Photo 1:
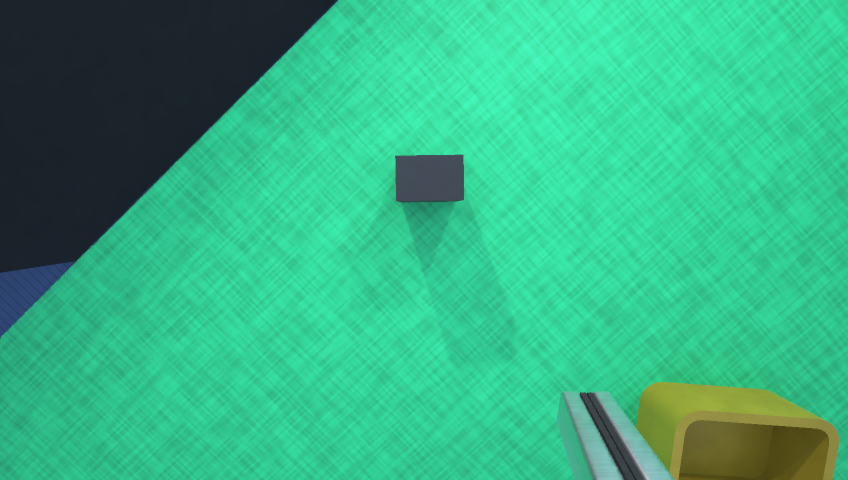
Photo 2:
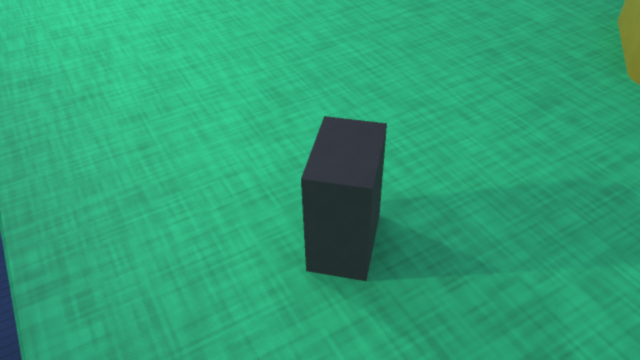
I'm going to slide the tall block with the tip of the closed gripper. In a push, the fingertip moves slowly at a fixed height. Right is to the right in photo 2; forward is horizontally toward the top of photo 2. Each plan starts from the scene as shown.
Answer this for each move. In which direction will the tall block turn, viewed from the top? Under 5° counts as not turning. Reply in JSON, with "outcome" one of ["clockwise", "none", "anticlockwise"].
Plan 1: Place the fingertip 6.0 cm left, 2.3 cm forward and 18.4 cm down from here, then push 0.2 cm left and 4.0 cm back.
{"outcome": "clockwise"}
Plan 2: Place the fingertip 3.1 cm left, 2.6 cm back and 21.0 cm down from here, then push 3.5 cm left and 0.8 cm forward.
{"outcome": "none"}
